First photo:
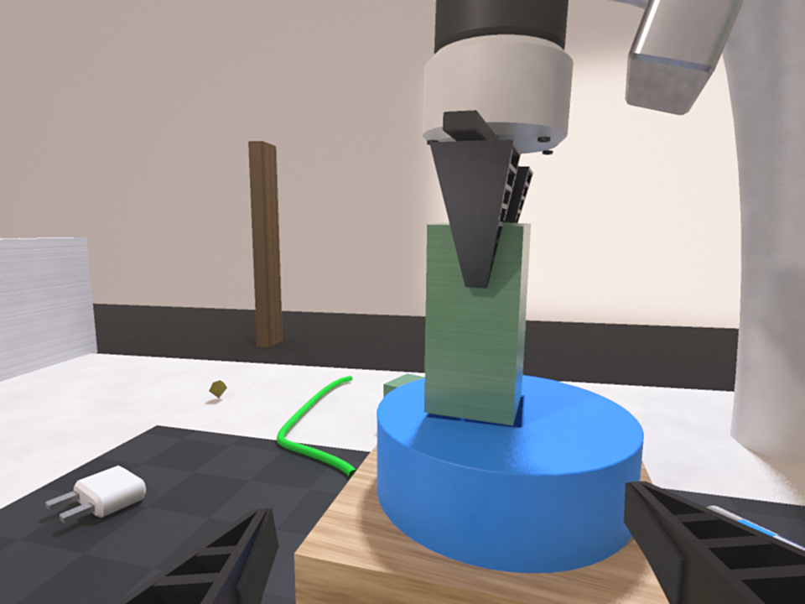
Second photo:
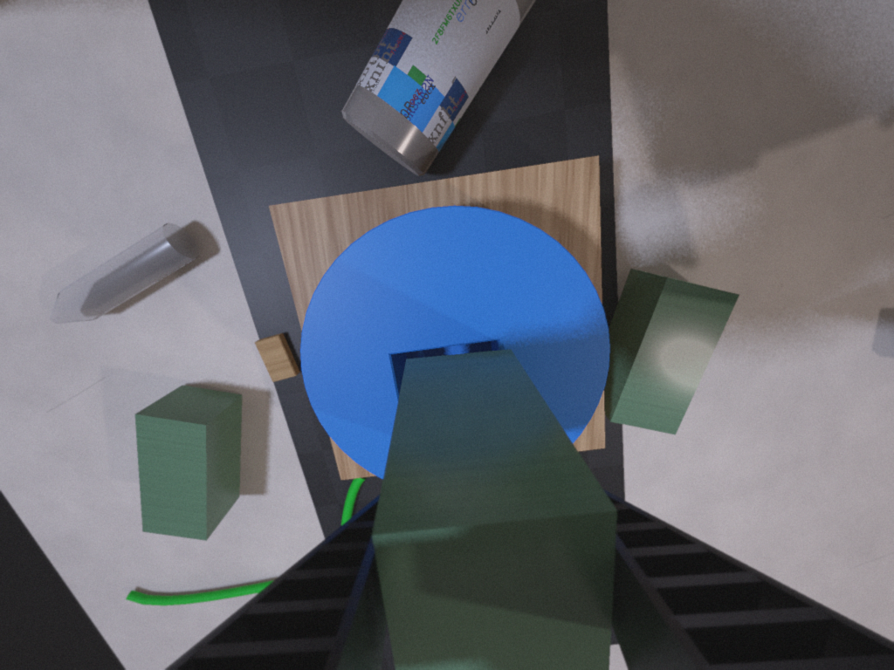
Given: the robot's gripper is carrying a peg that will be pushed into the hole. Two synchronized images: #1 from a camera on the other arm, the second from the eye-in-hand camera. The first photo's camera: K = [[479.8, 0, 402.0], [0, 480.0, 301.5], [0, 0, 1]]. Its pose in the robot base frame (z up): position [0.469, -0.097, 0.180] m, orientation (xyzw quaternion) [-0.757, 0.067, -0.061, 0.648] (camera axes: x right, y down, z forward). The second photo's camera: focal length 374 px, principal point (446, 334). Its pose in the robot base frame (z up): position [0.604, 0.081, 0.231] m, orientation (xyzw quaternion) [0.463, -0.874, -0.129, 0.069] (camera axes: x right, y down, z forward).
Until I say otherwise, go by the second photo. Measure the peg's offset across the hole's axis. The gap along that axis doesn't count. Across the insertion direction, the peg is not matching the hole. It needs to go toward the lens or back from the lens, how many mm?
Toward the lens, 0.8 mm.

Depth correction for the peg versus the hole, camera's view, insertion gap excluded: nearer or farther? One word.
nearer

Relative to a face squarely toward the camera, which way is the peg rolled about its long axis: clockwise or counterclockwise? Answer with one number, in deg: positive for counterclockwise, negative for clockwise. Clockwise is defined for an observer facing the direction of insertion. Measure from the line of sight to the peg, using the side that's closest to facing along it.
-4.9

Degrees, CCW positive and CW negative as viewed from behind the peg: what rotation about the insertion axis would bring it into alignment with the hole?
3.1°

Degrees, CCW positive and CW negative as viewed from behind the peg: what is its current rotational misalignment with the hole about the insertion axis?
-3.1°

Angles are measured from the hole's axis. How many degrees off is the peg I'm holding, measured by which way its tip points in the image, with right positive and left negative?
-2.2°

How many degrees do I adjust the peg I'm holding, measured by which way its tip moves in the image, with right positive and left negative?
2.2°

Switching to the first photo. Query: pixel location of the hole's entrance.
(478, 405)

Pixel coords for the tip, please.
(475, 401)

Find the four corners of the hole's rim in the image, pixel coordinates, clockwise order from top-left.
(444, 387), (524, 395), (521, 427), (427, 416)

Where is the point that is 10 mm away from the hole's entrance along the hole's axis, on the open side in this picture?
(479, 385)

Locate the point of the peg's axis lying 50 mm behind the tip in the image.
(479, 299)

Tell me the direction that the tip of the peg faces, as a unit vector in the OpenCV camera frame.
[-0.01, 0.98, 0.19]

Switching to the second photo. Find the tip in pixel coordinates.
(462, 401)

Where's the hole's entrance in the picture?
(451, 396)

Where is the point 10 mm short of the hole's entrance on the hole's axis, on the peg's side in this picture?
(451, 408)

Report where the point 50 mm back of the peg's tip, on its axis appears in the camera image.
(477, 485)

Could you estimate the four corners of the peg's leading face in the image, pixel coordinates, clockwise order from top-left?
(406, 359), (510, 349), (514, 441), (417, 450)

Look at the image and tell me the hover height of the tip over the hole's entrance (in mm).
3.3 mm

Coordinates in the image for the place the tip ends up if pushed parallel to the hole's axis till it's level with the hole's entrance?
(462, 398)

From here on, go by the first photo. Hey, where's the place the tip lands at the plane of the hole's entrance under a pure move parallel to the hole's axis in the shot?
(475, 408)

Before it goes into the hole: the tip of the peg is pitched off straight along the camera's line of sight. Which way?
Away from the lens

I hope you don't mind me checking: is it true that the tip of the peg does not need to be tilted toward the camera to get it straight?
No
